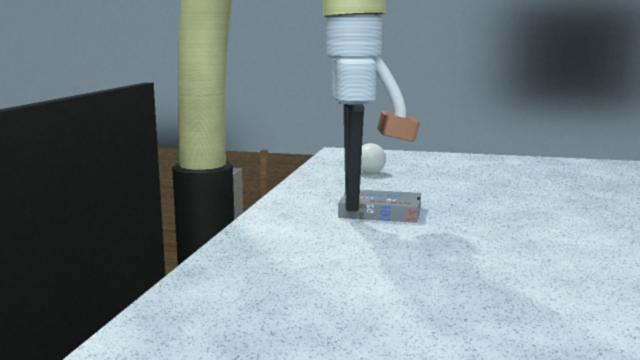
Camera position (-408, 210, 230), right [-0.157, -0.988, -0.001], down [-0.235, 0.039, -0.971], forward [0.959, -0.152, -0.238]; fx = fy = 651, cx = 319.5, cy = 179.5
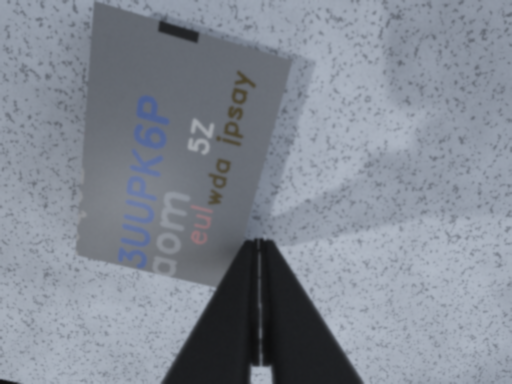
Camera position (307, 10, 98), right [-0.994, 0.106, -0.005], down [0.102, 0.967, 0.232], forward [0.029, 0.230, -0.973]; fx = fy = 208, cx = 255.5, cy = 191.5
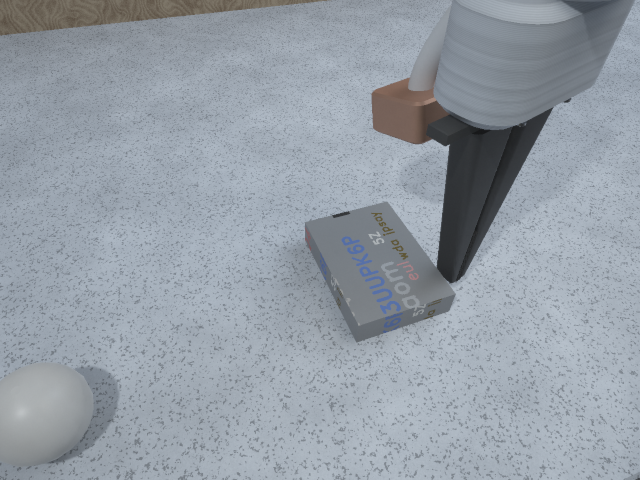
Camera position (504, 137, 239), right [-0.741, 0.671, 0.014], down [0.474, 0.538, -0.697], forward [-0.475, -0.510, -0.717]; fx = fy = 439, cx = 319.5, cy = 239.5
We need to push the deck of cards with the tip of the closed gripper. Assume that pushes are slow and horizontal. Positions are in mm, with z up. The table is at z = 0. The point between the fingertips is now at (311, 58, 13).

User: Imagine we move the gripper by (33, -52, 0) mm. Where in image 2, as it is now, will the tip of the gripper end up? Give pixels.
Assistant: (163, 141)

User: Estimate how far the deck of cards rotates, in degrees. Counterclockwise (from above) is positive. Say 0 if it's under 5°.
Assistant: 0
